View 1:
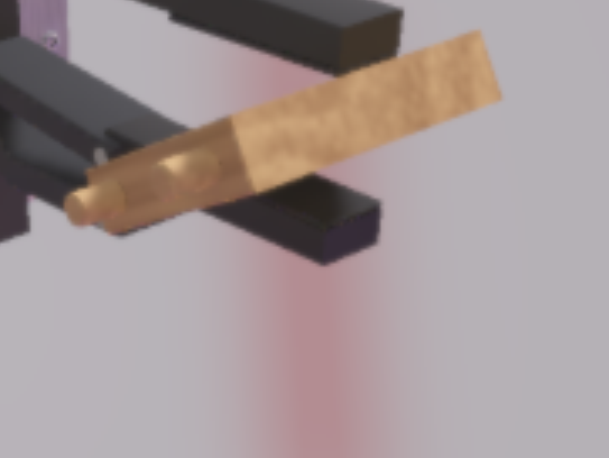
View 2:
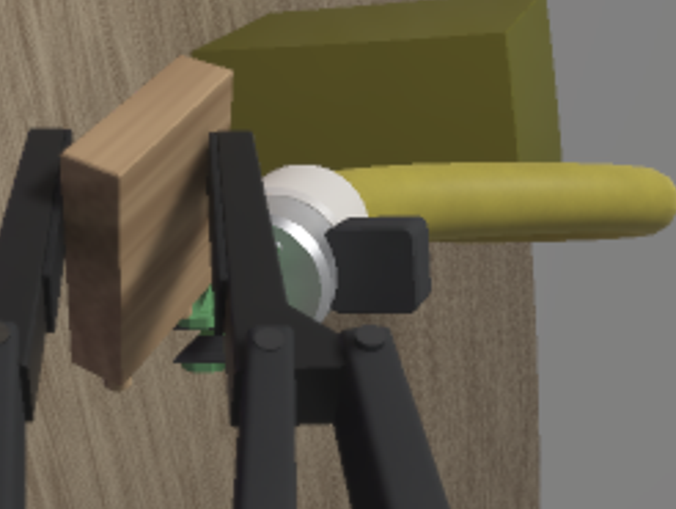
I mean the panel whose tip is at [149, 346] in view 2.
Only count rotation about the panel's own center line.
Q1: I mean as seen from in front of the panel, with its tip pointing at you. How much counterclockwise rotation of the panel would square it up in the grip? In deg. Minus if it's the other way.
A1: -31
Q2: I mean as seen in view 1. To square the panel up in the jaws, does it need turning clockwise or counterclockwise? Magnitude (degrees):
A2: 31° clockwise
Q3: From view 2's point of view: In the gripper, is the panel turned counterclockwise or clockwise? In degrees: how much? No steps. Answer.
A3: 31° clockwise
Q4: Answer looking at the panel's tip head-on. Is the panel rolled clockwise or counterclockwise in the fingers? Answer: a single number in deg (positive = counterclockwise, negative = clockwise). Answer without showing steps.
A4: 31
